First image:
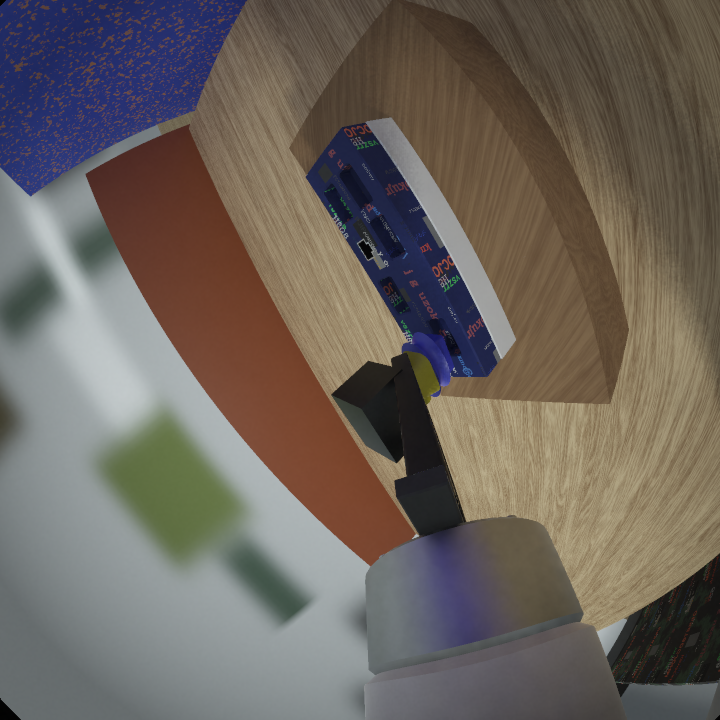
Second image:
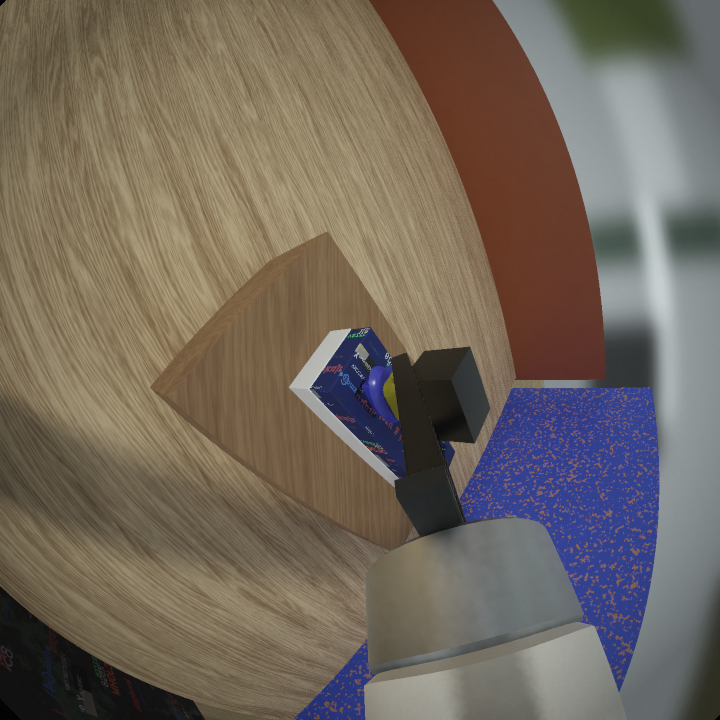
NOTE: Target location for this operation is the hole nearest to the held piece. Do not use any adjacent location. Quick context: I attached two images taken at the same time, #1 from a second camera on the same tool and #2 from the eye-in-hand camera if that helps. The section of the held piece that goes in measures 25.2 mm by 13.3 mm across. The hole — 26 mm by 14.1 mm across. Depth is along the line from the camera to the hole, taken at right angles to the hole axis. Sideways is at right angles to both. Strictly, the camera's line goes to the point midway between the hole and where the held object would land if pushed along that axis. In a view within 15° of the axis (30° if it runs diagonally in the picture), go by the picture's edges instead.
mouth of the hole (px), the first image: (443, 338)
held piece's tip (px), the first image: (440, 350)
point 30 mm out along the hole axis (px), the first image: (413, 367)
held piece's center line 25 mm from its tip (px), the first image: (415, 377)
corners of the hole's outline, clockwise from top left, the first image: (426, 321), (442, 318), (461, 354), (445, 355)
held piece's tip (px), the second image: (374, 395)
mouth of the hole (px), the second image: (370, 398)
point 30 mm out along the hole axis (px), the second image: (407, 402)
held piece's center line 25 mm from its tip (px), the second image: (406, 395)
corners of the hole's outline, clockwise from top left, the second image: (365, 378), (384, 402), (375, 418), (354, 395)
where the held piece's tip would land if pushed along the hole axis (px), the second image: (367, 394)
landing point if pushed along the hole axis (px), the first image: (446, 344)
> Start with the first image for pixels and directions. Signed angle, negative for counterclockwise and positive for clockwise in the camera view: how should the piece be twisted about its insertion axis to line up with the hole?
-12°
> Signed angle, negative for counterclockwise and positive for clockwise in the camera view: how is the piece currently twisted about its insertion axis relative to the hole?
12°
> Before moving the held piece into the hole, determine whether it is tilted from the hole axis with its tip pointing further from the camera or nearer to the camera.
nearer
